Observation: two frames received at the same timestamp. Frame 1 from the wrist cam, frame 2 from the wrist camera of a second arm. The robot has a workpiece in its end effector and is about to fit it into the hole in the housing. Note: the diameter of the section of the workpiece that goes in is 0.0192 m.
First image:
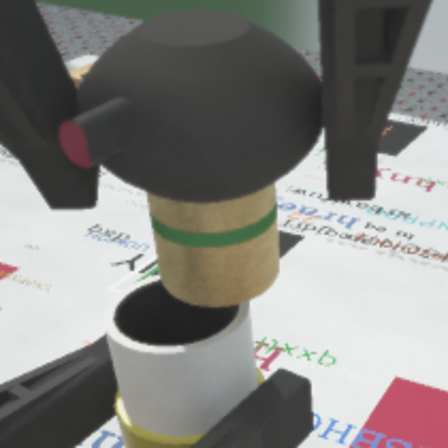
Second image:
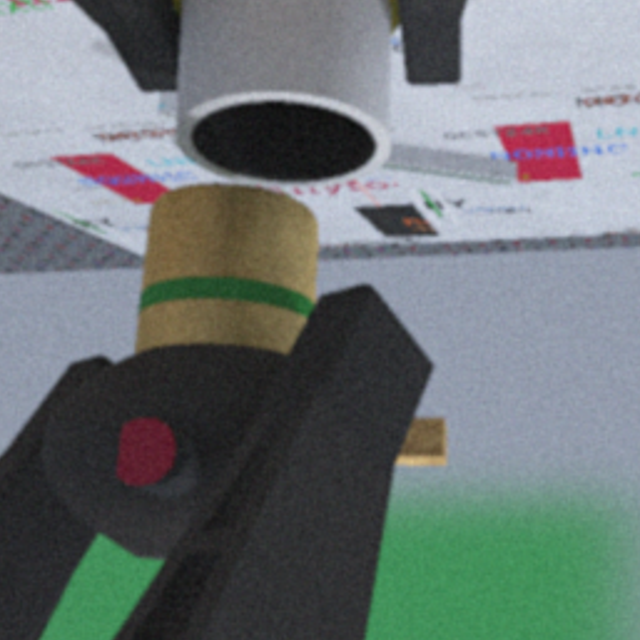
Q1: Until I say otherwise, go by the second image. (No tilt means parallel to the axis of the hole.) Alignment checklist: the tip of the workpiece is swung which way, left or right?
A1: right
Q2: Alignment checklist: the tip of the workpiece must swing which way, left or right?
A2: left
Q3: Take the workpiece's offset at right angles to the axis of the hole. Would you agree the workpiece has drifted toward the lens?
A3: No
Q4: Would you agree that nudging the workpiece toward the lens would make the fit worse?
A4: No
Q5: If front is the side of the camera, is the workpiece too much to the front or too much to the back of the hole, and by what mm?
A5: Too much to the back, 6.1 mm.
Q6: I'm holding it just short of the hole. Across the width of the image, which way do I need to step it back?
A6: To the right.
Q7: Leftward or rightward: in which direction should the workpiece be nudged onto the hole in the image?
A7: Rightward
